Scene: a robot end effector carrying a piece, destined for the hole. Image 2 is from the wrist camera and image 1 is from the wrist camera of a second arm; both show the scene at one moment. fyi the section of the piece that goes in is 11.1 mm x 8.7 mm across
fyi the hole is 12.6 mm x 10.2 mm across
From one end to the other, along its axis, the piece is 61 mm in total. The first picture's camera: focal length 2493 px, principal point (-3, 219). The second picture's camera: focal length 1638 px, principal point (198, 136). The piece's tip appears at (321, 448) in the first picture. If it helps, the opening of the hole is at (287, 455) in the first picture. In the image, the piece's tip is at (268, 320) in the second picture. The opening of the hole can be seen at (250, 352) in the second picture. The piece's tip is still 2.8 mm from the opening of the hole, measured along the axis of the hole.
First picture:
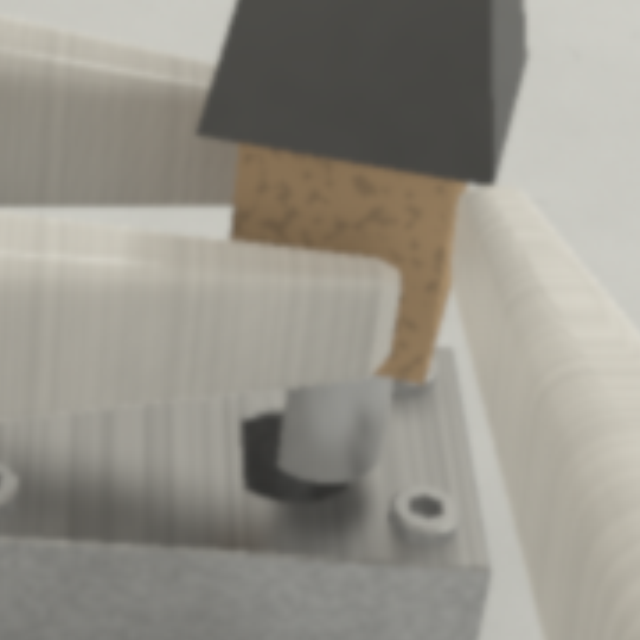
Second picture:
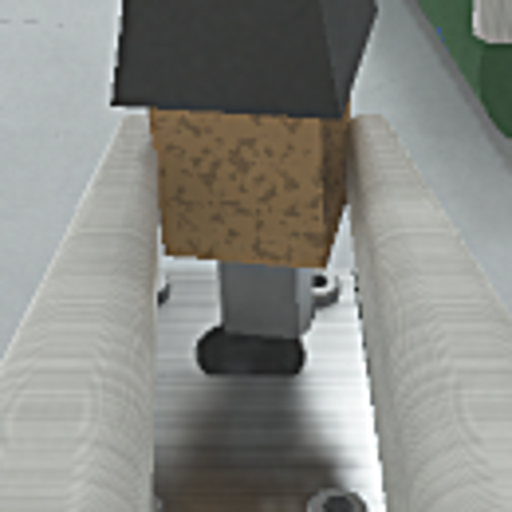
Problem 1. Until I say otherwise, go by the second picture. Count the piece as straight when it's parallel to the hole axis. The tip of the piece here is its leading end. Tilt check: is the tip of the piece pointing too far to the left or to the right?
right

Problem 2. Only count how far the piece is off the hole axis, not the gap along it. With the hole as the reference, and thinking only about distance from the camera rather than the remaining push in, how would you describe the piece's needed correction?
Closer to the camera

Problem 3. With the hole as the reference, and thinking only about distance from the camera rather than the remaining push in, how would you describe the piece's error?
Further from the camera than the target

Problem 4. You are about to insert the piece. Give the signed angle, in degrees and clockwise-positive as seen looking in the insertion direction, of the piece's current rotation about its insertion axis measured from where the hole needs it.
+14°

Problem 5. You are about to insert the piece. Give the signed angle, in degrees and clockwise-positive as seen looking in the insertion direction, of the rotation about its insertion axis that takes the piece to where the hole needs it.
-14°
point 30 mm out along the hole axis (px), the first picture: (324, 181)
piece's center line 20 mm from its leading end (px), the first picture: (346, 257)
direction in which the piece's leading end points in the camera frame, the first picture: [-0.04, 0.86, 0.50]
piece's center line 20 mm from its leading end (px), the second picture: (258, 178)
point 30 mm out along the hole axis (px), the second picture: (255, 135)
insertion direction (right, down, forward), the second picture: [0.00, 0.86, 0.52]
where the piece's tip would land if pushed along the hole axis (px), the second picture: (267, 338)
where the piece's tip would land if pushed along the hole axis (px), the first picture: (317, 472)

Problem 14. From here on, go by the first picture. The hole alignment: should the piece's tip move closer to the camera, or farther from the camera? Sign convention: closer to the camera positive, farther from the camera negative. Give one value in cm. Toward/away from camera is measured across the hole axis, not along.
-0.17

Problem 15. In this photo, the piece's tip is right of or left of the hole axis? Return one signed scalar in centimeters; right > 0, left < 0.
0.29

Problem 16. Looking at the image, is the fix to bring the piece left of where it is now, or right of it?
The fix is to bring it left.

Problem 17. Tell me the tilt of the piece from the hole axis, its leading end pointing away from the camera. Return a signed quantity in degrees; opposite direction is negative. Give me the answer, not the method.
-4

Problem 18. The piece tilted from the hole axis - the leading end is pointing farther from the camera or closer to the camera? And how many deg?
4° closer
